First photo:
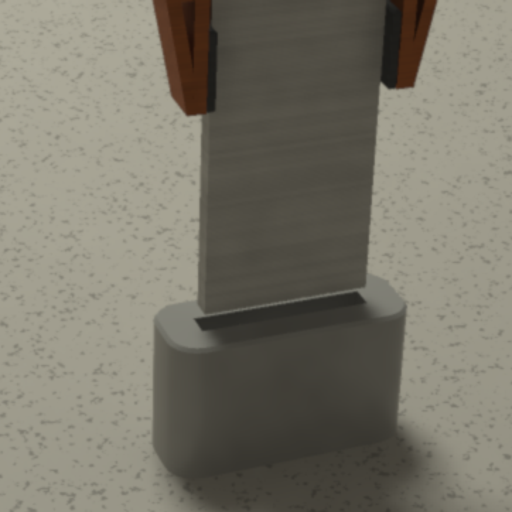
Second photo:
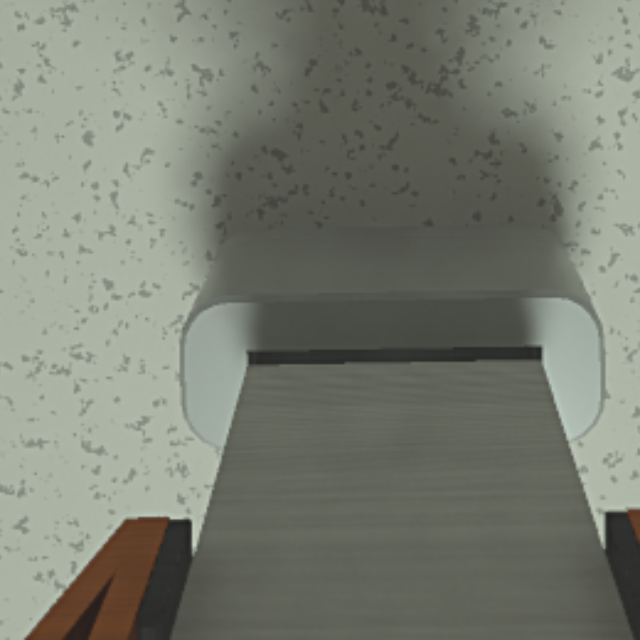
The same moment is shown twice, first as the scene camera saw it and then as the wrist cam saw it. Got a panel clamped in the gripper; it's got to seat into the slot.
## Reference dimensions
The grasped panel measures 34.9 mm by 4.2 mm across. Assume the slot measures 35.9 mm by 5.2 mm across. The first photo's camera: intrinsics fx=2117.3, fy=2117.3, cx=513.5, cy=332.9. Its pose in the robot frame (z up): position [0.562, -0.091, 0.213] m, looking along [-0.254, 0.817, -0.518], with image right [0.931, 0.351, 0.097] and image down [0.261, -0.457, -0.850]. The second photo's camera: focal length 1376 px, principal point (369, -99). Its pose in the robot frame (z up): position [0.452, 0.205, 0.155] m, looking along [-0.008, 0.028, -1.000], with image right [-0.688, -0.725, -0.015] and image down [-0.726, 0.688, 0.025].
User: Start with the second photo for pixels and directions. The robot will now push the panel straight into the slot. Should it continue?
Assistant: Yes. It's lined up and straight, so push it straight in.
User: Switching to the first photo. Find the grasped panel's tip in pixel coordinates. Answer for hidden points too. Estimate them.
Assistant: (282, 296)
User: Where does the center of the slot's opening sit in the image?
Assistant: (281, 310)
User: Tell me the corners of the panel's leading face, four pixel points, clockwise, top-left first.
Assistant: (197, 305), (357, 277), (365, 287), (204, 315)
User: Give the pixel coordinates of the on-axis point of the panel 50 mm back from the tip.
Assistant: (293, 72)
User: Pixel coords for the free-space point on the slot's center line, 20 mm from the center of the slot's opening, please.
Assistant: (285, 224)
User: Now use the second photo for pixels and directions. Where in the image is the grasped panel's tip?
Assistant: (394, 379)
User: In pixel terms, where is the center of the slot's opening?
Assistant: (395, 369)
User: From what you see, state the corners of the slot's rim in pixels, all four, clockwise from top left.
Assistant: (246, 351), (542, 346), (543, 388), (247, 393)
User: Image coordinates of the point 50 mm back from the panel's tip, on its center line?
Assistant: (399, 598)
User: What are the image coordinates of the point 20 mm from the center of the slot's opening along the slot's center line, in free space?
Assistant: (395, 438)
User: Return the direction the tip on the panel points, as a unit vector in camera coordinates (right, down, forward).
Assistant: [0.01, -0.01, 1.00]
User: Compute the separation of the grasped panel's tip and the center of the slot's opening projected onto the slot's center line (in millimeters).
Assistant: 3.4 mm
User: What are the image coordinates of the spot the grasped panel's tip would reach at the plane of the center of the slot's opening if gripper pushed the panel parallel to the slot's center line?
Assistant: (394, 369)
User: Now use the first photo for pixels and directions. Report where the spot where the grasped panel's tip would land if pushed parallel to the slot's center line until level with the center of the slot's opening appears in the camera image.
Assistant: (282, 310)
